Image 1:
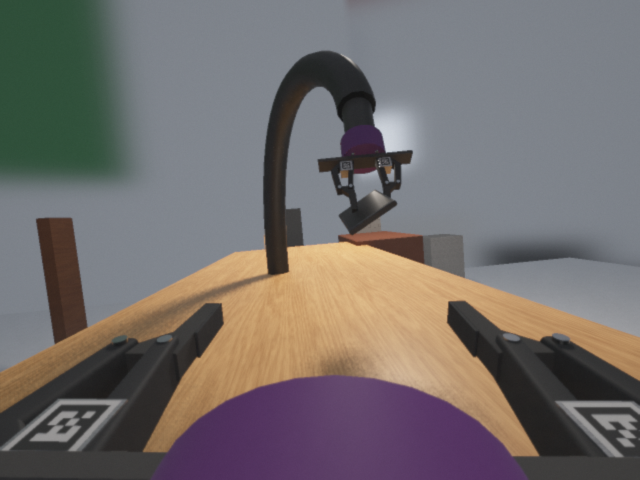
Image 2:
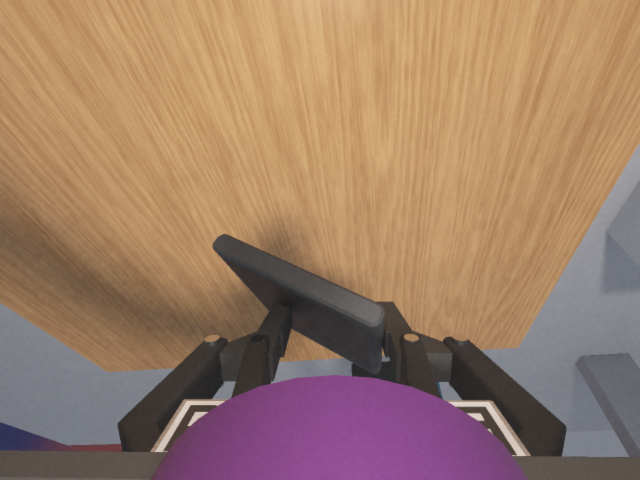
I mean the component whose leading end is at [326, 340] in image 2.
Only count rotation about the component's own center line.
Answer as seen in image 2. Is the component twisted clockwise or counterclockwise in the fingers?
Clockwise

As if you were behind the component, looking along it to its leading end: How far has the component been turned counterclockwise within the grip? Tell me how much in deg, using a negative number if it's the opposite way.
-29

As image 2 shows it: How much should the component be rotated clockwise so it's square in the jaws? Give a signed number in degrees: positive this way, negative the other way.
-29

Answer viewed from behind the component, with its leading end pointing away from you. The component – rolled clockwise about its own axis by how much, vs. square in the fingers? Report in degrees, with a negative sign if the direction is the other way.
29
